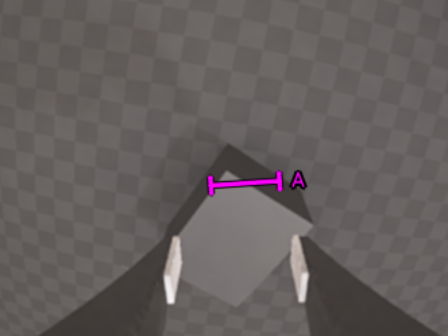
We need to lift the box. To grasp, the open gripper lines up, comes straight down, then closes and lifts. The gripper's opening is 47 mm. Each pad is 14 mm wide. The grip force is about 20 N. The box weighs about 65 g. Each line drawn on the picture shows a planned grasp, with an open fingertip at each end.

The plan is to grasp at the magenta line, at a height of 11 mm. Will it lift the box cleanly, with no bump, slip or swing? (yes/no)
no
